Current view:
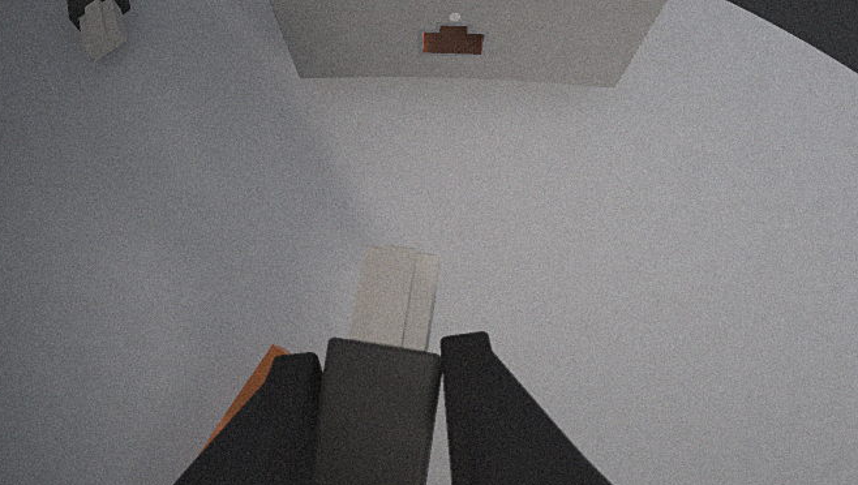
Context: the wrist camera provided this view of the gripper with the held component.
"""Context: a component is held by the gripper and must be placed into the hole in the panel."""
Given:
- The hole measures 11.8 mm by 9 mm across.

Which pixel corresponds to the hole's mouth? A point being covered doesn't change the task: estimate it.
(452, 43)
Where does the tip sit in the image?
(404, 254)
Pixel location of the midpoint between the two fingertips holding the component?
(382, 367)
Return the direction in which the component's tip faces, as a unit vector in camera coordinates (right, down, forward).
[0.14, -0.96, 0.23]
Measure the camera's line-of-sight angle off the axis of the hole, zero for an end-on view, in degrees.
53°
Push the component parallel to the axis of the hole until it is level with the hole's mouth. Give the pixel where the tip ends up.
(415, 36)
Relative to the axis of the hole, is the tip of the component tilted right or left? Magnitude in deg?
Right, 8°
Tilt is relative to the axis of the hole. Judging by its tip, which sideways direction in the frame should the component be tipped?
Left
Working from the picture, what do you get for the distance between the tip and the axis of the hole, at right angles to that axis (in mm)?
7.5 mm
